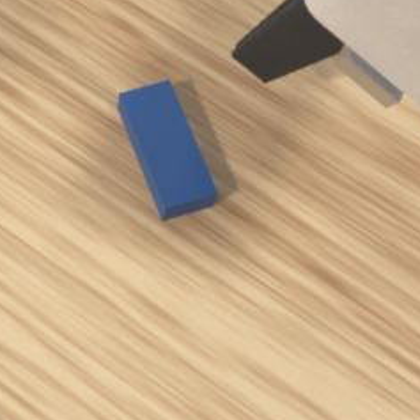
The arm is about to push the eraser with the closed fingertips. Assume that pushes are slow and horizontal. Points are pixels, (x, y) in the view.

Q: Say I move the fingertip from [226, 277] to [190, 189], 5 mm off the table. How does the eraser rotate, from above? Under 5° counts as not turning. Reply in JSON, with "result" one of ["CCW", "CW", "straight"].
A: {"result": "straight"}
